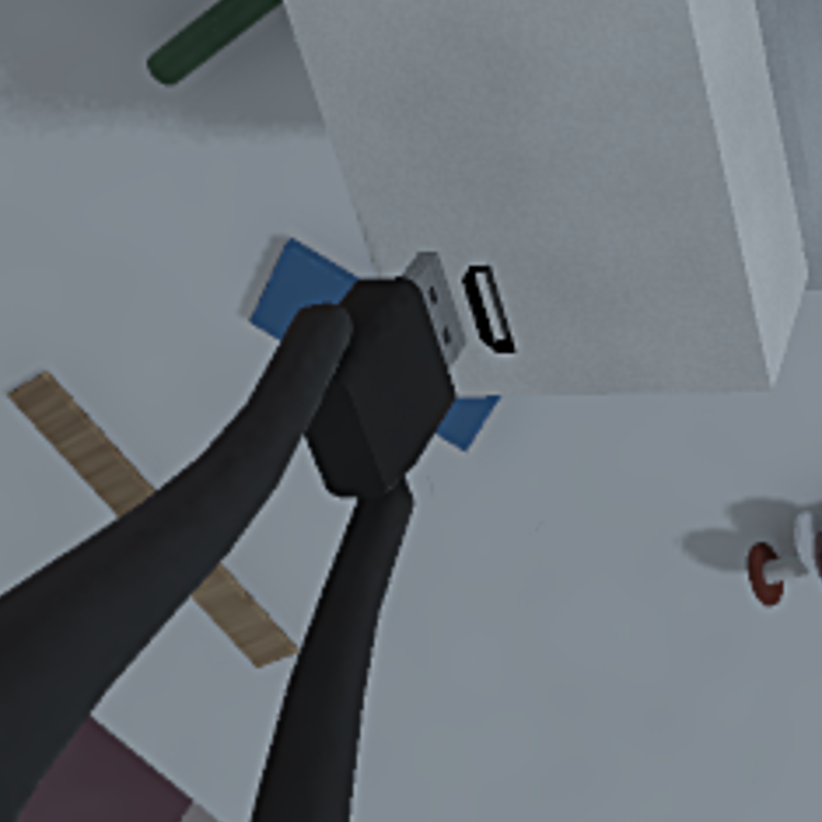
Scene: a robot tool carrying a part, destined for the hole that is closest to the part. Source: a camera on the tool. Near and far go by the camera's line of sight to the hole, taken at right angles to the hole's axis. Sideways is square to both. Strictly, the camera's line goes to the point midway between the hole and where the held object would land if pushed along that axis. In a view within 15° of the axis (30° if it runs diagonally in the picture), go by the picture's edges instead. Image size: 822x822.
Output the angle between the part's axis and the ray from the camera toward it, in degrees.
44.1°

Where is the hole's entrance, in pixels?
[487, 310]

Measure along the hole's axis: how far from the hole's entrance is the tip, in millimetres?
10.2 mm

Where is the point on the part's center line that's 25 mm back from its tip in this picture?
[345, 428]

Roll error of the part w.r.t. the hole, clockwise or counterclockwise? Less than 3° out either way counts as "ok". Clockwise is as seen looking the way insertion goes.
ok

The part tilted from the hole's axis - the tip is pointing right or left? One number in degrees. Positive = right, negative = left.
-0.9

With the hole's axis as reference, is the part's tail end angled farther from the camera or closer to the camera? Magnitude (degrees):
farther, 1.0°

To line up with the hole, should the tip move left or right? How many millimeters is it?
right, 6.4 mm

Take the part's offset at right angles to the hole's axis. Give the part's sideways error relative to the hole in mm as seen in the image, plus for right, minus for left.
-6.4 mm

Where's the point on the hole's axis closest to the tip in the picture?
[457, 354]

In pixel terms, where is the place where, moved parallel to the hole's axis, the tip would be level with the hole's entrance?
[469, 254]

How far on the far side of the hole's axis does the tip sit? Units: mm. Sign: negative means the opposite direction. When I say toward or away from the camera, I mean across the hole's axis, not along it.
-6.4
